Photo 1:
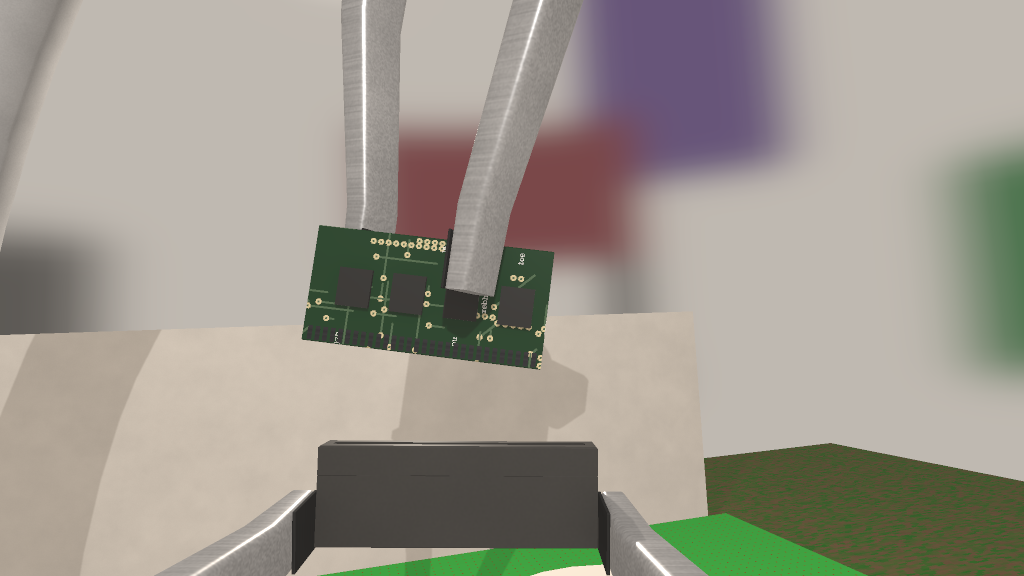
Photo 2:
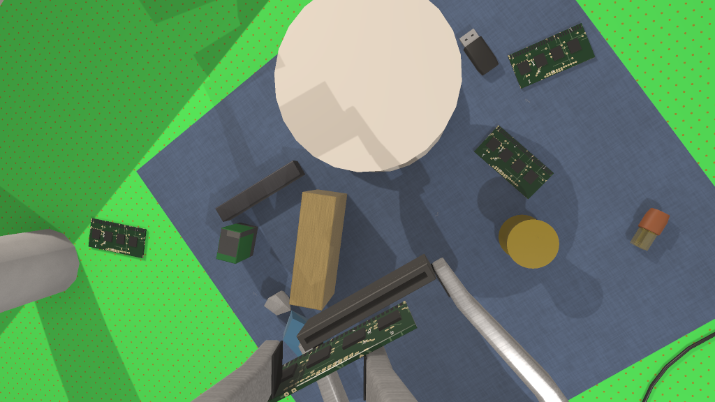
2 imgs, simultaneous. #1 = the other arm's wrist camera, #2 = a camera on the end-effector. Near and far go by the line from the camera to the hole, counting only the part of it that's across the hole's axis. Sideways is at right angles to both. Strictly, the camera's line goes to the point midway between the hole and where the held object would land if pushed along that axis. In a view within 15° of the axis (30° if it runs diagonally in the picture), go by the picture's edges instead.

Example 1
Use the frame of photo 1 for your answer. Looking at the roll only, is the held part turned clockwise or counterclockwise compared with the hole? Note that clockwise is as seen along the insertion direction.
Clockwise
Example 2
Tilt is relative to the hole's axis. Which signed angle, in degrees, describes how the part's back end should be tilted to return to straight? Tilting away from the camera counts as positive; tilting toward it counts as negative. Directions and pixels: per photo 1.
+2°
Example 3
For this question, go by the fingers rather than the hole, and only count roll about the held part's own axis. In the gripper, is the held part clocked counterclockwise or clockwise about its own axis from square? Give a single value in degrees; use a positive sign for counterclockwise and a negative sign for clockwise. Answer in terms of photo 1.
29
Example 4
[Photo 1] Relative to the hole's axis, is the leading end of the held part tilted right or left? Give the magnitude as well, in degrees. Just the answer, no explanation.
Left, 6°
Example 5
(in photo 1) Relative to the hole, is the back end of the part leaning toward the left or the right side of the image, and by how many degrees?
Toward the right side, 6 degrees
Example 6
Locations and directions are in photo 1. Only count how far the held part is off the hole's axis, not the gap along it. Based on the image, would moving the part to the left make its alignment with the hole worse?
Yes
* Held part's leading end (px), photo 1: (420, 354)
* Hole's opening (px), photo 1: (459, 443)
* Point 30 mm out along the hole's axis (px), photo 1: (461, 324)
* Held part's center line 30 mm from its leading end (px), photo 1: (436, 239)
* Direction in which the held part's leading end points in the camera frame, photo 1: [-0.12, 0.99, -0.09]
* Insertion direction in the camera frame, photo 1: [-0.01, 1.00, -0.10]
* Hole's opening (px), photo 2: (364, 308)
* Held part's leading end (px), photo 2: (336, 338)
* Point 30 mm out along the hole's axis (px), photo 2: (356, 333)
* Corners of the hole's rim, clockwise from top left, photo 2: (303, 338), (424, 271), (428, 276), (307, 344)
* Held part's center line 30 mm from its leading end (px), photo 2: (330, 371)
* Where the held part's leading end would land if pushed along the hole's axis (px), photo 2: (344, 319)
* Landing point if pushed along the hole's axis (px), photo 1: (418, 443)
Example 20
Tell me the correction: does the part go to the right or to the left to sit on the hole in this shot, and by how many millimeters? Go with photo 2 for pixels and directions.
To the right, 6.5 millimeters
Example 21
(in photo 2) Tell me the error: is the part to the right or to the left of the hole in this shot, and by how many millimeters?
To the left, 6.5 millimeters
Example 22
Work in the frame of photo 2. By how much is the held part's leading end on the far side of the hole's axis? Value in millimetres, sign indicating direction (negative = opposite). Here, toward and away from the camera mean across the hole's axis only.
8.2
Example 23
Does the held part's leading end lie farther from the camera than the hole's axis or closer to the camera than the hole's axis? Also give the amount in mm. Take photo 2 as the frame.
Farther, 8.2 mm
